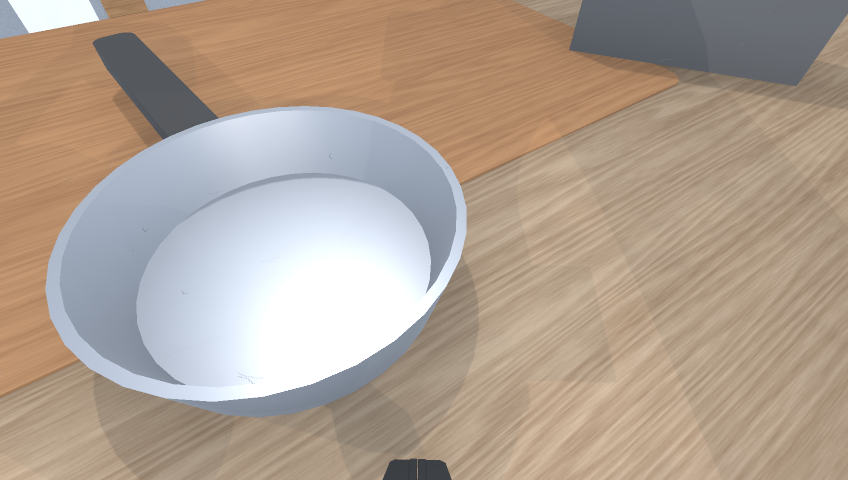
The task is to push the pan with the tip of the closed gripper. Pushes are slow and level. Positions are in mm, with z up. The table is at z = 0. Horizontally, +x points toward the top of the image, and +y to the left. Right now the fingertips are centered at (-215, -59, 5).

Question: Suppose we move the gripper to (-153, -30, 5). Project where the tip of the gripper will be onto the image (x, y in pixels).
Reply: (339, 284)

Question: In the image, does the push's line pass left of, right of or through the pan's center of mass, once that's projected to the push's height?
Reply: Right of it

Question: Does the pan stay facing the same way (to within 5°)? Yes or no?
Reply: No

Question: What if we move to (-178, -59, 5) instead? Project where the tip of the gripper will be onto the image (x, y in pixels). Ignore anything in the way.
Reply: (418, 345)

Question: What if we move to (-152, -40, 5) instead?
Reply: (366, 283)

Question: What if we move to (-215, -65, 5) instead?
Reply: (436, 467)

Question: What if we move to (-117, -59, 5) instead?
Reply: (419, 217)

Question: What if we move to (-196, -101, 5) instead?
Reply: (553, 400)
